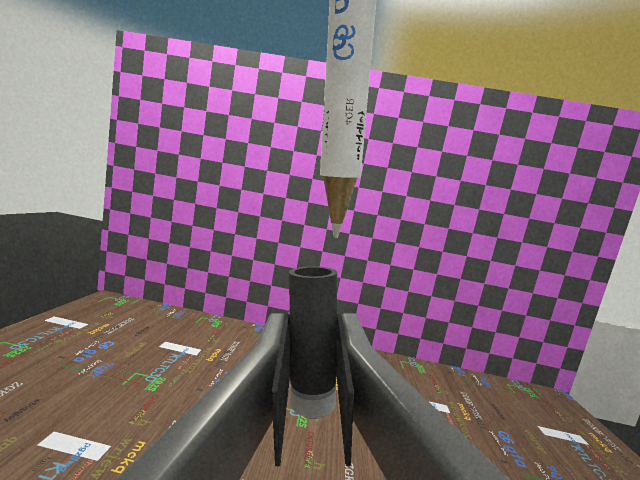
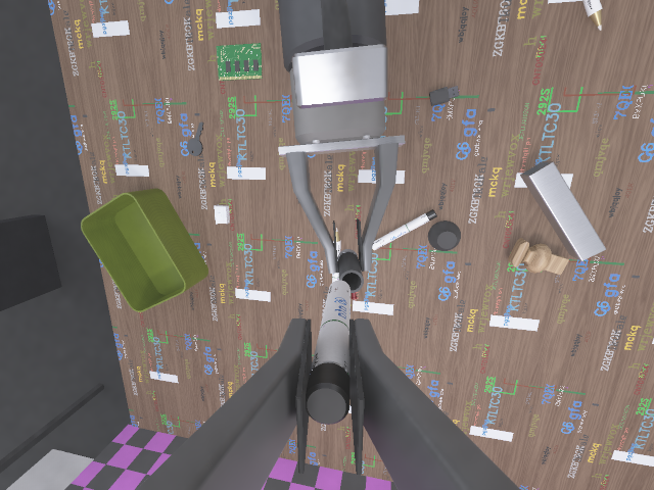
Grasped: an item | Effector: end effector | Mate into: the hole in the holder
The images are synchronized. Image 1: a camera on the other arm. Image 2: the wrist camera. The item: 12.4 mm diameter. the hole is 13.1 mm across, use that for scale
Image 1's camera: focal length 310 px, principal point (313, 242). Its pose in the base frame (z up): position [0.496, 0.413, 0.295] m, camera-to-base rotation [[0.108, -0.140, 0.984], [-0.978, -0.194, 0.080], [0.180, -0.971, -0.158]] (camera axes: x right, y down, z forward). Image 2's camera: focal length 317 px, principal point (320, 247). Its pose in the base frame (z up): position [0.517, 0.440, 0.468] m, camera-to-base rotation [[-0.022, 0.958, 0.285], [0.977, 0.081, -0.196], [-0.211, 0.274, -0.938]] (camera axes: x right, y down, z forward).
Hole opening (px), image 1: (313, 271)
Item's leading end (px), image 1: (335, 237)
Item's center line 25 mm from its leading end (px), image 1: (341, 156)
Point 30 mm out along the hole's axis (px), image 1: (313, 183)
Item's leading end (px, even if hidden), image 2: (340, 281)
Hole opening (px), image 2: (351, 281)
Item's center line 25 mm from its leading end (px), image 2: (339, 293)
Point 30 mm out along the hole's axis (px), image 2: (354, 301)
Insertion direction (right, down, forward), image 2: [0.03, -0.28, 0.96]
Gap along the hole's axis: 13 mm
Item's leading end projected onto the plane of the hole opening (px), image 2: (340, 273)
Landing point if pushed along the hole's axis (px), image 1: (335, 276)
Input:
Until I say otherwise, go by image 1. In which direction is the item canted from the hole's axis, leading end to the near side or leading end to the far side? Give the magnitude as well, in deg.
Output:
Far side, 7 degrees
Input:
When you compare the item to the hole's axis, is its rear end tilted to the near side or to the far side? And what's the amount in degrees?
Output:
Near side, 7 degrees
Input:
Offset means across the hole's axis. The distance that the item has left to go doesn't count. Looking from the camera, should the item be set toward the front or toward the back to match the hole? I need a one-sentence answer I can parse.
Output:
It should be set toward the back.
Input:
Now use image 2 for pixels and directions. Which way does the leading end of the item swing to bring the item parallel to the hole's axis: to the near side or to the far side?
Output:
Near side
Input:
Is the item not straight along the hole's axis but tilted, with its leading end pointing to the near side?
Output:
No
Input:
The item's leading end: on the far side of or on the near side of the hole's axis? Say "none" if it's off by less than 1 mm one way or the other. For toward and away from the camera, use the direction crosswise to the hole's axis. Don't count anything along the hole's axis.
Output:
Near side
